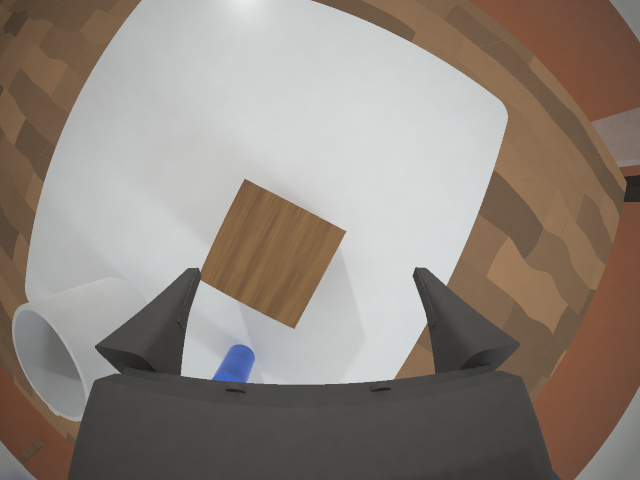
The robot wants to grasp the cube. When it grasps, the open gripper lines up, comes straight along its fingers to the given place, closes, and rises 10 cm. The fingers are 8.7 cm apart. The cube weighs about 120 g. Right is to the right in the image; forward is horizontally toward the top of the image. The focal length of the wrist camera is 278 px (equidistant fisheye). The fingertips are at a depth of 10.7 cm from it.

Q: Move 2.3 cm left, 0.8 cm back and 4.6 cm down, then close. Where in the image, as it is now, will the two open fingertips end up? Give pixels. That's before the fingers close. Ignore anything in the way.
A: (193, 269) and (343, 271)

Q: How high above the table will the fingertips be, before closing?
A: 4.4 cm

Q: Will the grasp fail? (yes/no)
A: no

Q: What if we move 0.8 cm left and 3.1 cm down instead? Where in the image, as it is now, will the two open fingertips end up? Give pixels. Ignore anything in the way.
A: (207, 260) and (376, 261)

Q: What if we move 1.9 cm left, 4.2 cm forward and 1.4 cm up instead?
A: (140, 166) and (377, 158)

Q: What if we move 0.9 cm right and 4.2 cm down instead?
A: (243, 258) and (400, 257)

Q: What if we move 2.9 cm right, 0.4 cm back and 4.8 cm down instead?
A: (280, 264) and (427, 262)
